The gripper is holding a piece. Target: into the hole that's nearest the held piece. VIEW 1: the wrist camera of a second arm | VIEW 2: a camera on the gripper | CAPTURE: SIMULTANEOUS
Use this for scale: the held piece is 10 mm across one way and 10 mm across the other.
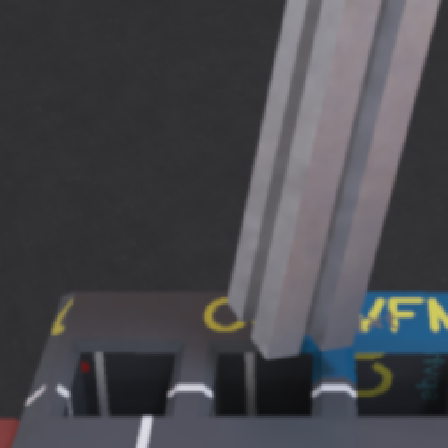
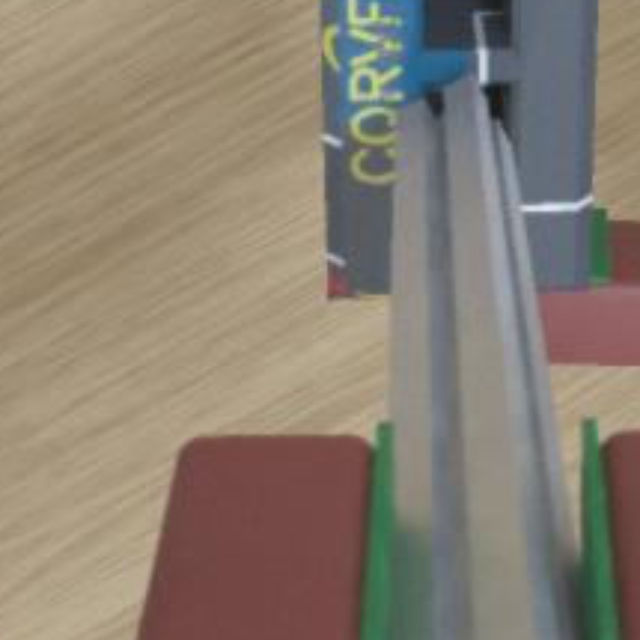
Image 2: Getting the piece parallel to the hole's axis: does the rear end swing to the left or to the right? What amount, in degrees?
1° right

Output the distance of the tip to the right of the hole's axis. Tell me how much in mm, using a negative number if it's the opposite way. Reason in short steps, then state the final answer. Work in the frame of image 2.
Tip at (453, 128), hole at (467, 127)
Gap along the axis ≈ 5.4 mm
Pushed straight in, it lands at (451, 107)
Its miss has a component of 13.8 px to the left
Scale that way ≈ 8.37 px/mm
Offset = 13.8 / 8.37 = 1.6 mm
Answer: -1.6

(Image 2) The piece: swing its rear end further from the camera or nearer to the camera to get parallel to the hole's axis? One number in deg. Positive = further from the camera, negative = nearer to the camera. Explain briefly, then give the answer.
If it were straight, the piece would be seen about 28° from end-on
It's seen about 17° from end-on
Its rear end leans 28 - 17 = 11° nearer to the camera, so its tip points further from the camera
Answer: 11

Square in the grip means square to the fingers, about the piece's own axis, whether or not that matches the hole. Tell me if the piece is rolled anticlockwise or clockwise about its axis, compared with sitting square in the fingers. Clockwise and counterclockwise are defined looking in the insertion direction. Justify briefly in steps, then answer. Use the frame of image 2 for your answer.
Across its tip, its midline runs from (416, 148) to (491, 109)
Square in the fingers, that would run from (410, 129) to (496, 128)
So it's rolled about 27° anticlockwise
Answer: Anticlockwise

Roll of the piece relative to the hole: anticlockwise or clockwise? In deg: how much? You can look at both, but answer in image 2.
28° anticlockwise

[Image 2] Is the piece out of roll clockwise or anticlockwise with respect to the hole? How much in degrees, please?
28° anticlockwise

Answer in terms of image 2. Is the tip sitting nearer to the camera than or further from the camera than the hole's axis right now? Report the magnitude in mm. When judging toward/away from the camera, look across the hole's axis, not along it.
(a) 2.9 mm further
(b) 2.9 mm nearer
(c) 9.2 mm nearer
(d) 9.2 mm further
b
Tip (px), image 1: (289, 323)
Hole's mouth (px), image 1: (263, 376)
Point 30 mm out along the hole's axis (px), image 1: (256, 125)
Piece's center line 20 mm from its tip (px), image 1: (326, 158)
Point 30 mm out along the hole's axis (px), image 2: (485, 258)
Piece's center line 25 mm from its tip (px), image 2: (458, 196)
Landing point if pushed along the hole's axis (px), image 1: (289, 364)

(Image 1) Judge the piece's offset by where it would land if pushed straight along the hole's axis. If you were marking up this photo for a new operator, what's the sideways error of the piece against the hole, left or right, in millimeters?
Right, 2.8 mm

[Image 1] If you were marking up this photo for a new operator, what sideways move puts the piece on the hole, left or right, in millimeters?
Left, 2.8 mm
